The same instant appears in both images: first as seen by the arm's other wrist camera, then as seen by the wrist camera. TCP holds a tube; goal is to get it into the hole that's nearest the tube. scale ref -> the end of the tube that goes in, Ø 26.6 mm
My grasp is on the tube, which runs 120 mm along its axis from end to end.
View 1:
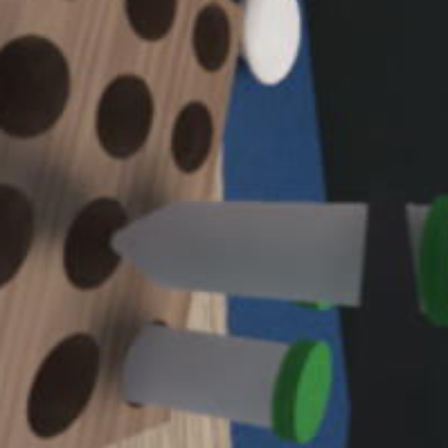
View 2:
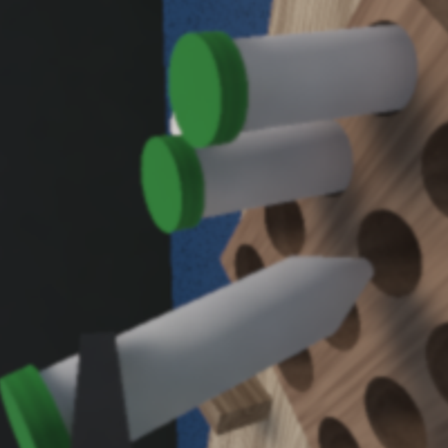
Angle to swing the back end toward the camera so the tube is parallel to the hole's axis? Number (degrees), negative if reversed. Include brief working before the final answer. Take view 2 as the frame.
If it were straight, the tube would be seen about 52° from end-on
It's seen about 52° from end-on
Its back end leans 52 - 52 = 0°
Final answer: 0
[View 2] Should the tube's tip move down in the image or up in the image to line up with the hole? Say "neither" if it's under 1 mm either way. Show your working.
Tip at (365, 268), hole at (387, 253)
Gap along the axis ≈ 10.0 mm
Pushed straight in, it lands at (389, 262)
Its miss has a component of 9.1 px down in the image
Scale that way ≈ 3.06 px/mm
Offset = 9.1 / 3.06 = 3.0 mm
Final answer: up
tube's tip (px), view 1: (119, 240)
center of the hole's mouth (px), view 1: (97, 242)
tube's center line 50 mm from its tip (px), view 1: (247, 247)
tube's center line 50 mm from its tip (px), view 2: (242, 329)
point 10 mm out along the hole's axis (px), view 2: (363, 258)
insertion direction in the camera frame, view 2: [0.93, -0.16, 0.34]
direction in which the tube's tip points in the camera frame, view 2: [0.87, -0.32, 0.38]
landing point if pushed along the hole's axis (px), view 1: (93, 237)
